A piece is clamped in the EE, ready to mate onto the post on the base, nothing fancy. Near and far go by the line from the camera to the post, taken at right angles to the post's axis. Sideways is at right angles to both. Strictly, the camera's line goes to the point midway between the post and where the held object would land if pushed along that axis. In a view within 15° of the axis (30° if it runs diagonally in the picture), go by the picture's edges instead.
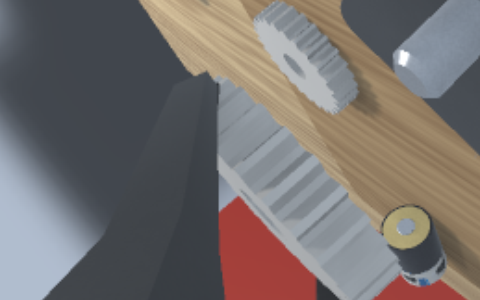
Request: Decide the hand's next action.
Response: It's lined up and straight, so slide it straight on.
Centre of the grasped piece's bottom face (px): (305, 177)
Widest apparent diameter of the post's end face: 45 px
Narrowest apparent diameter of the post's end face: 15 px
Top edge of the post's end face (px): (394, 64)
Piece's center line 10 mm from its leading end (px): (267, 211)
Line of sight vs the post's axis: 70.6°
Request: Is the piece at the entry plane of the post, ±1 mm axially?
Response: No
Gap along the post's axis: 30 mm
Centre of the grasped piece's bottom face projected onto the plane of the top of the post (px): (410, 80)
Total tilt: 0.1°
